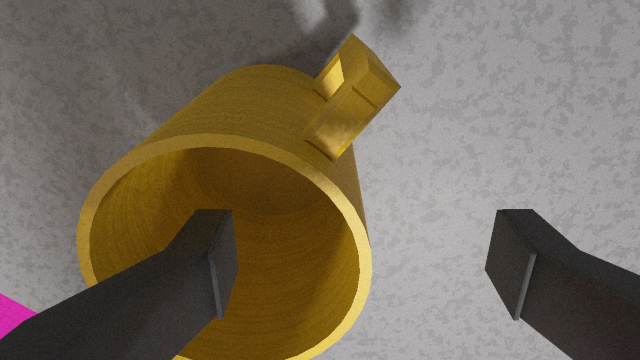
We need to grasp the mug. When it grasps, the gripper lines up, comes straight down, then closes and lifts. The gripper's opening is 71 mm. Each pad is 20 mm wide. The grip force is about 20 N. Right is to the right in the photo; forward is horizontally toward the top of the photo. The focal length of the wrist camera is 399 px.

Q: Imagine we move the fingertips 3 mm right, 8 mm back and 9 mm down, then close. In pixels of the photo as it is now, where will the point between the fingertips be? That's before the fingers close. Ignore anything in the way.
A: (366, 243)

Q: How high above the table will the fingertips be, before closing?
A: 91 mm

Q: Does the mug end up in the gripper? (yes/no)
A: yes

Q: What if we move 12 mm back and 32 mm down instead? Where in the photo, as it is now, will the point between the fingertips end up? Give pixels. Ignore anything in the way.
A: (353, 218)

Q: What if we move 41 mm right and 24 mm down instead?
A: (480, 201)
